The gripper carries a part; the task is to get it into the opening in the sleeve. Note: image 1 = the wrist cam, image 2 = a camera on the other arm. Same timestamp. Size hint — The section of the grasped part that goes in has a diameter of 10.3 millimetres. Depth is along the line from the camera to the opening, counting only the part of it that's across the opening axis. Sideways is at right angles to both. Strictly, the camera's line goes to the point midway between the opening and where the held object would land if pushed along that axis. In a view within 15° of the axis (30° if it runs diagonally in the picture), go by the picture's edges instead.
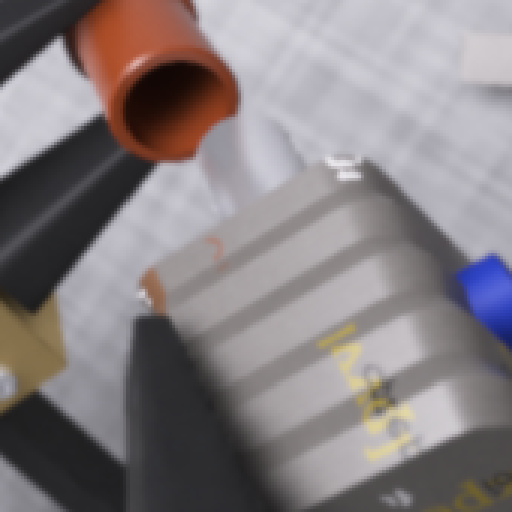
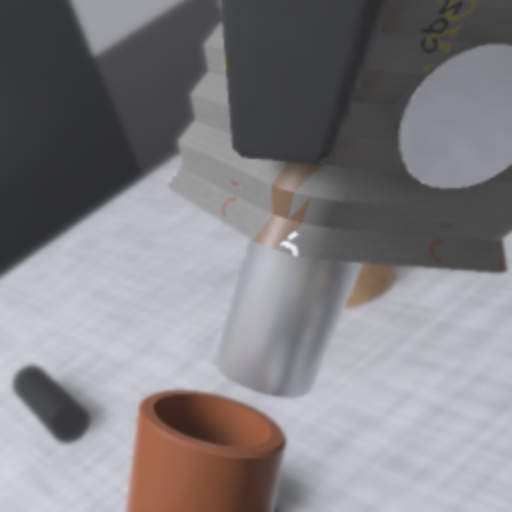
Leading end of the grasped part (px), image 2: (259, 373)
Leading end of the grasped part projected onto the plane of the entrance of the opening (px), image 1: (229, 130)
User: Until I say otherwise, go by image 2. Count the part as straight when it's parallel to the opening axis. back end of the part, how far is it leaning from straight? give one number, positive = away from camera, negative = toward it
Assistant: -3°
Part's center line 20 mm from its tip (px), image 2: (318, 208)
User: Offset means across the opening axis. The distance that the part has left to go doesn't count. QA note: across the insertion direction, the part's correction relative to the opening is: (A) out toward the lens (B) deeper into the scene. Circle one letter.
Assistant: A
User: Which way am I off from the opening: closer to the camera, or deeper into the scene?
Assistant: Deeper into the scene.
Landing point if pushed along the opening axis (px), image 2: (253, 407)
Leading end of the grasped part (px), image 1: (242, 151)
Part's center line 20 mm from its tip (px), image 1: (312, 298)
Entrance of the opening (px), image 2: (210, 418)
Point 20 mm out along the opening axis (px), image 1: (239, 218)
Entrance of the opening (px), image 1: (175, 107)
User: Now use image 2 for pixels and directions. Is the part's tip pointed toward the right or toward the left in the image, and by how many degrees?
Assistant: Toward the left, 7°
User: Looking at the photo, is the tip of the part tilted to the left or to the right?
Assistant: To the left.
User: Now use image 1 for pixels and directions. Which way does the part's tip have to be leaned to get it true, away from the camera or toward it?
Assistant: Away
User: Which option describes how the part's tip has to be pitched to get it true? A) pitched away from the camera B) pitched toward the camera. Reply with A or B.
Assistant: A
